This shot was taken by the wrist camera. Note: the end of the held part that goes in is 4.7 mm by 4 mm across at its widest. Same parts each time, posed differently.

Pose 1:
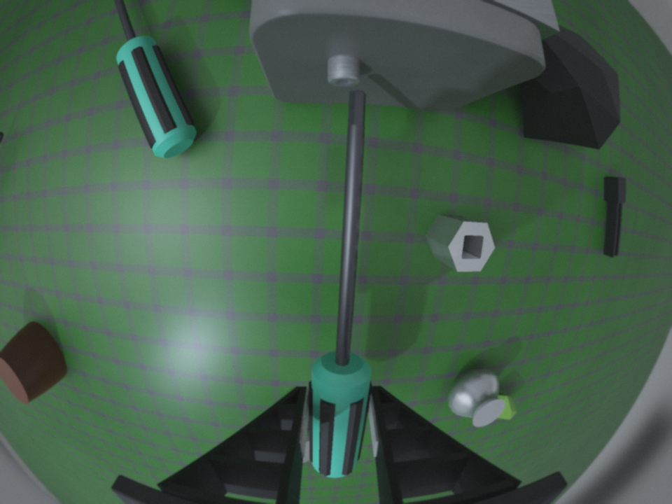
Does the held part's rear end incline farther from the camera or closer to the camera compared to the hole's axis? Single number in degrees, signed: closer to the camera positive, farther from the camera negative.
1
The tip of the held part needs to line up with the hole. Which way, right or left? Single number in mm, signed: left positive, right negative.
3.6
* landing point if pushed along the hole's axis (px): (357, 84)

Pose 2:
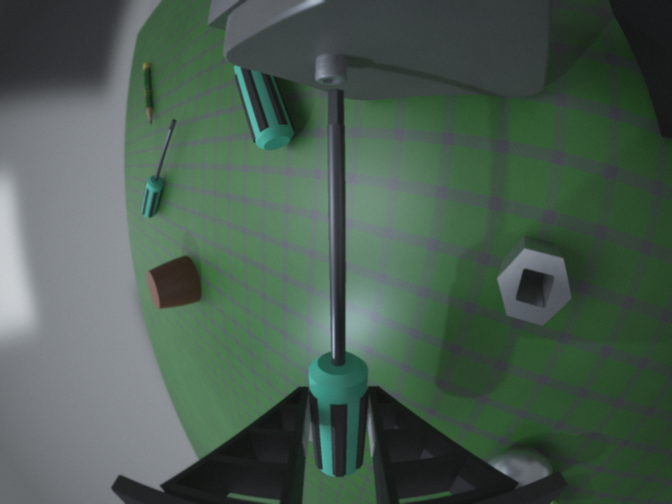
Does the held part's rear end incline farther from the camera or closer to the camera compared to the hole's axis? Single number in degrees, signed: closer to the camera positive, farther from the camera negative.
2
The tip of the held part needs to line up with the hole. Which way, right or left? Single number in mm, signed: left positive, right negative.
1.3
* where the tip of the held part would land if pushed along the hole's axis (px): (335, 81)

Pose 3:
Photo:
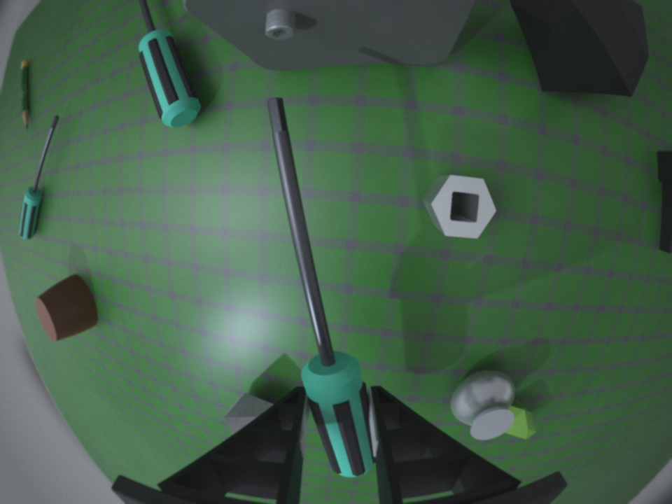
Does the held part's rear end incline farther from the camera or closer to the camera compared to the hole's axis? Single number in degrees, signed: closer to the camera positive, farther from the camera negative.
3
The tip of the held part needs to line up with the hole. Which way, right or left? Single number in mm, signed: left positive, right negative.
-1.0
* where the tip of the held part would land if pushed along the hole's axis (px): (276, 36)

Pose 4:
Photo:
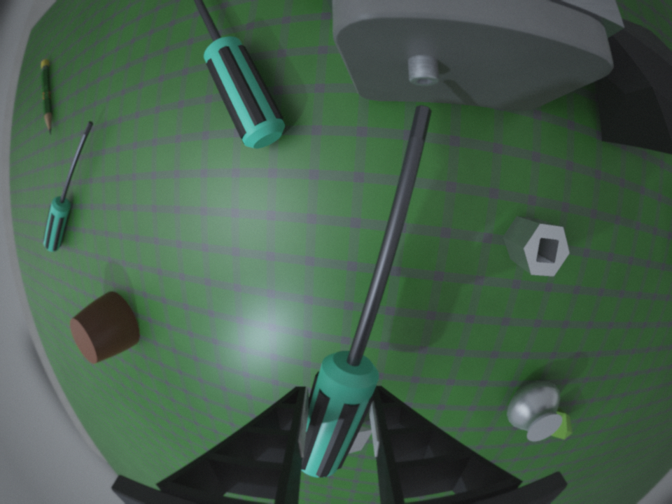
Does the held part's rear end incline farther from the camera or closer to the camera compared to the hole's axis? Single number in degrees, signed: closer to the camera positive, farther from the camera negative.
6
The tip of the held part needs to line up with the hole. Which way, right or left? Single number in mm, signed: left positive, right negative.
-0.4
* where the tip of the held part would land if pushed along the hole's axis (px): (422, 84)

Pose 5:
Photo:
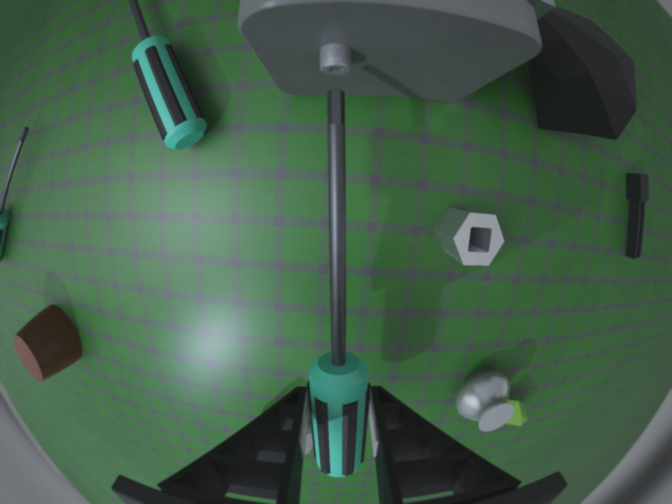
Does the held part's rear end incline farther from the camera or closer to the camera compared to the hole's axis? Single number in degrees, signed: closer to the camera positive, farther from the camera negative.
0
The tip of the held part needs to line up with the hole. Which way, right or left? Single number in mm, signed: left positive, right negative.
0.0
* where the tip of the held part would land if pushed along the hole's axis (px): (335, 70)

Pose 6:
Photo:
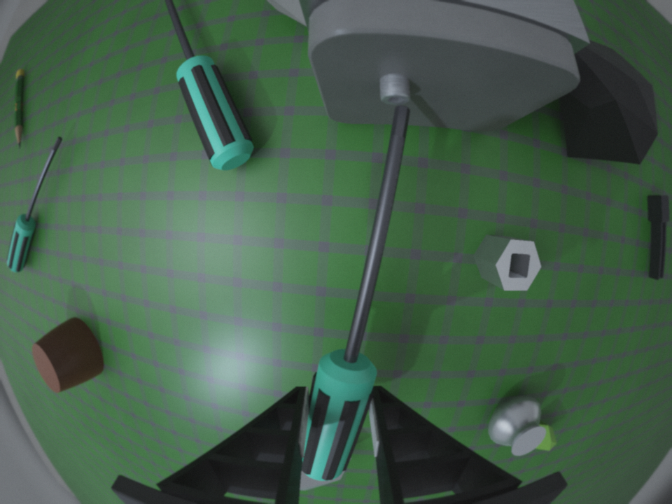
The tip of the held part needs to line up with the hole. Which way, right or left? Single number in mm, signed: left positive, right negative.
2.1
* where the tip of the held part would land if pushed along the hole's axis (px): (402, 106)
